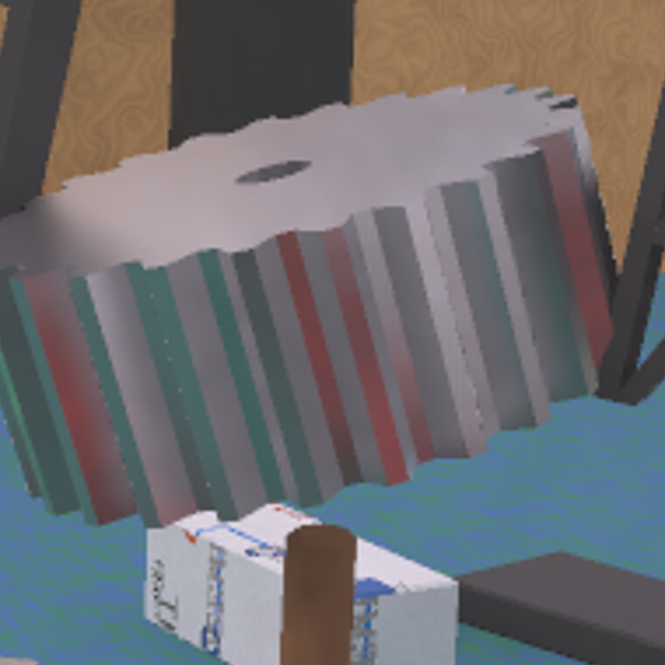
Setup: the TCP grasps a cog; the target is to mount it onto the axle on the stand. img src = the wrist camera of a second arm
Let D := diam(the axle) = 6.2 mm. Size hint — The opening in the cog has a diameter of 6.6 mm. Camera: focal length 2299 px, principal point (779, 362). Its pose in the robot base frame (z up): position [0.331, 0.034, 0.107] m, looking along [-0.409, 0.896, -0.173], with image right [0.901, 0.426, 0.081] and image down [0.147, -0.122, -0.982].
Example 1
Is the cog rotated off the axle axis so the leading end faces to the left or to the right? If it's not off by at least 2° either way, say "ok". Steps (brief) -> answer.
Leading end at (335, 398)
20 mm back along its center line: (275, 181)
If it were straight, that would be at (346, 171)
The difference has a component of 69.7 px to the left
At about 11.92 px/mm, that's 69.7 / 11.92 = 5.8 mm
Its rear end leans asin(5.8 / 20) = 17° that way, so its leading end points to the right
So: Right
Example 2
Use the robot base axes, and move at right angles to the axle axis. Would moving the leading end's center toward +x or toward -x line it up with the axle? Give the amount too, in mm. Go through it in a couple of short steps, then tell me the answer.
Move to the right ≈ -0.6 mm, along [0.81, 0.58, 0.00]
Move away from the viewer ≈ -1.4 mm, along [-0.58, 0.81, 0.00]
x: -0.6 × 0.81 + -1.4 × -0.58 = 0.3 mm
So: 0.3 mm +x
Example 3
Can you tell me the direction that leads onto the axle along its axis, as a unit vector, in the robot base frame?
[0.00, 0.00, -1.00]
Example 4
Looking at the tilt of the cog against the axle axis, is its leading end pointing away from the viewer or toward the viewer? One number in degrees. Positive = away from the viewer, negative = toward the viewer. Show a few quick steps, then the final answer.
If it were straight, the cog would be seen about 78° from end-on
It's seen about 73° from end-on
Its rear end leans 78 - 73 = 5° toward the viewer, so its leading end points away from the viewer
So: 5
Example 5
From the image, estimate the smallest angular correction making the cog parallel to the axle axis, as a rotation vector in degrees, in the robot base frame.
[-15, 11, 0]
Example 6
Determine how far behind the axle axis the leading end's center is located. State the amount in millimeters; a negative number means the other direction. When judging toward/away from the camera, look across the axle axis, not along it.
1.4
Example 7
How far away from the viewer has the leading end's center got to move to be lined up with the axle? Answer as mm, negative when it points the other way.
-1.4
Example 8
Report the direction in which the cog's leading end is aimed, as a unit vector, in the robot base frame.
[0.18, 0.25, -0.95]
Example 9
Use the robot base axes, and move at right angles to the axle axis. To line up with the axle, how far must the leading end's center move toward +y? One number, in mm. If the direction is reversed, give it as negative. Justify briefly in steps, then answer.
Move to the right ≈ -0.6 mm, along [0.81, 0.58, 0.00]
Move away from the viewer ≈ -1.4 mm, along [-0.58, 0.81, 0.00]
y: -0.6 × 0.58 + -1.4 × 0.81 = -1.5 mm
So: -1.5
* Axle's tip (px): (321, 530)
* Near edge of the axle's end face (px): (321, 537)
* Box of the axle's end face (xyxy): [294, 523, 349, 537]
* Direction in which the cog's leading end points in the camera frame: [0.19, 0.93, 0.31]
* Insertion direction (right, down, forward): [-0.08, 0.98, 0.17]
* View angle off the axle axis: 75°
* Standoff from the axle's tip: 11.6 mm
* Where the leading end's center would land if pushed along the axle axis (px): (328, 527)
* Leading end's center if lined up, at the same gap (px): (328, 401)
